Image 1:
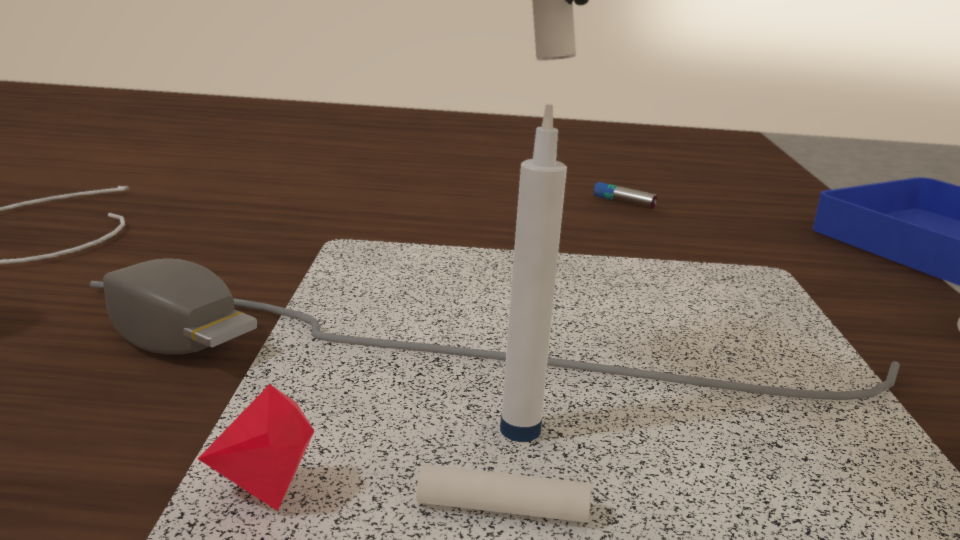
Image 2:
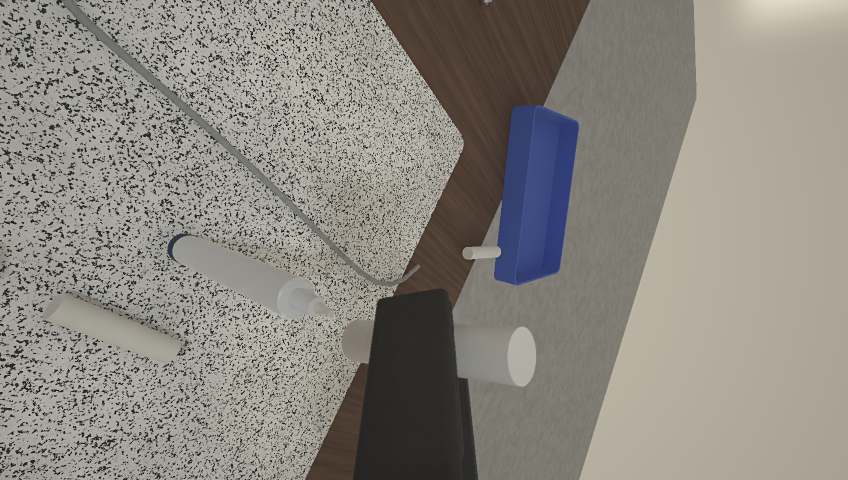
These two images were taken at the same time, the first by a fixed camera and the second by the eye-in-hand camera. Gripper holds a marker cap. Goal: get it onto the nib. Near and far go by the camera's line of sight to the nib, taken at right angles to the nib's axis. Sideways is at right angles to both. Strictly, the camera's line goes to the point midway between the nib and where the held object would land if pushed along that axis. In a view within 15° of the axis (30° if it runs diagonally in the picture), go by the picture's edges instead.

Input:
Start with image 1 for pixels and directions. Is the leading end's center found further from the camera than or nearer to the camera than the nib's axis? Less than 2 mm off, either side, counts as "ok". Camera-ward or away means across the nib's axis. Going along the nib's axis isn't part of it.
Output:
nearer
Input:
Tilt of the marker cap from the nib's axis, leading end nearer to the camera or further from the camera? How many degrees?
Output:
nearer, 12 deg
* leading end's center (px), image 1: [556, 58]
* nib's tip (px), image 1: [549, 105]
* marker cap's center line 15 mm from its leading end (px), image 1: [552, 6]
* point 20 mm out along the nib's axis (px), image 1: [555, 39]
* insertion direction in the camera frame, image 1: [-0.06, 0.93, 0.37]
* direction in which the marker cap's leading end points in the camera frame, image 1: [0.08, 0.98, 0.16]
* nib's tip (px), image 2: [331, 313]
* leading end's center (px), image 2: [357, 340]
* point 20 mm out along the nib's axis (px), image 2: [374, 332]
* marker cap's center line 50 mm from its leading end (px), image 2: [508, 354]
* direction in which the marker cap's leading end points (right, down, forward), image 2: [-0.74, 0.10, 0.66]
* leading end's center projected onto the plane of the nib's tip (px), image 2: [326, 325]
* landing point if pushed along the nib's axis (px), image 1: [551, 107]
